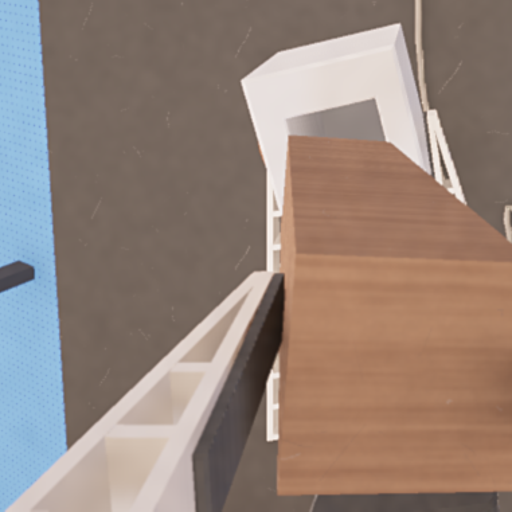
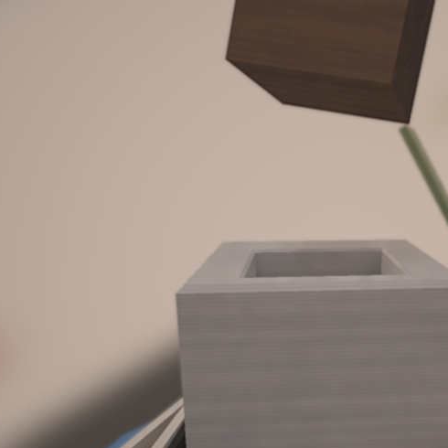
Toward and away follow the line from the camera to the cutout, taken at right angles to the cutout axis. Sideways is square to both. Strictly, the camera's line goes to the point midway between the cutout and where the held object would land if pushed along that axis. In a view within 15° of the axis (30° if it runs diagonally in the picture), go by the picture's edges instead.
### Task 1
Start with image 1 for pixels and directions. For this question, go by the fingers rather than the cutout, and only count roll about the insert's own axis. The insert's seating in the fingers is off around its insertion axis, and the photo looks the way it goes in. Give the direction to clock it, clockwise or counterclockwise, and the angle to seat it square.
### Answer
counterclockwise, 4.6°
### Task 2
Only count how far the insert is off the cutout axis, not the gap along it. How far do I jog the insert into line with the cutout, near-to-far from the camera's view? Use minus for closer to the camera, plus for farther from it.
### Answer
-1.0 mm
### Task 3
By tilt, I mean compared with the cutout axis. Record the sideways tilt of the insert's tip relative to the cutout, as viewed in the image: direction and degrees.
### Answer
Left, 7.0°
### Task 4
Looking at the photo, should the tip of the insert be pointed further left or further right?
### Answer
It should be pointed further right.
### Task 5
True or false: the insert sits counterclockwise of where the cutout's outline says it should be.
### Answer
False.
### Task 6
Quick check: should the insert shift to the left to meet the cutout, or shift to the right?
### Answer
It should shift to the left.
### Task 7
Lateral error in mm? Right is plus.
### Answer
2.0 mm
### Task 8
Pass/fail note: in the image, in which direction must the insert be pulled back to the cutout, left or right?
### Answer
Left
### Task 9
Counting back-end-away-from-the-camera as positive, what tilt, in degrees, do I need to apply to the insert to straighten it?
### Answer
11.1 degrees
